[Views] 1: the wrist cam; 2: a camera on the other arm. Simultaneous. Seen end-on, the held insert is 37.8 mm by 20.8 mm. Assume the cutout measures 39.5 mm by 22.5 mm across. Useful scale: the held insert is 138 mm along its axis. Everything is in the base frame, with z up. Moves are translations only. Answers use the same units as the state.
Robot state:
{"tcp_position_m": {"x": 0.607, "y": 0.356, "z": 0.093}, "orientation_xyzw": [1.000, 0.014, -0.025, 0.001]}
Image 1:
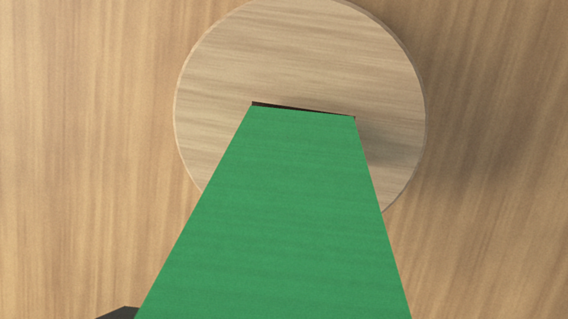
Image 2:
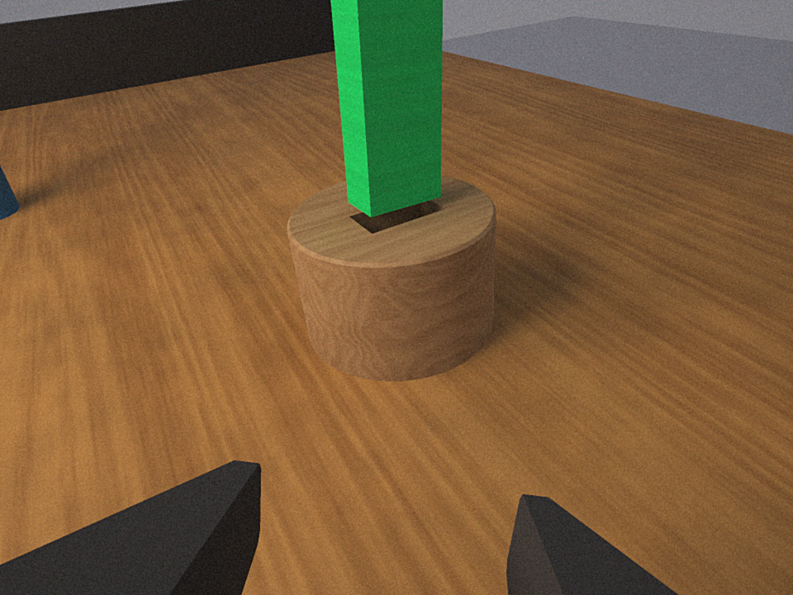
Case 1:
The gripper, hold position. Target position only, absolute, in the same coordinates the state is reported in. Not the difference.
{"x": 0.607, "y": 0.356, "z": 0.093}
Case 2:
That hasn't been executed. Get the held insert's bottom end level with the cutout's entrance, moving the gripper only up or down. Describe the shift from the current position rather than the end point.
{"x": 0.000, "y": 0.000, "z": -0.006}
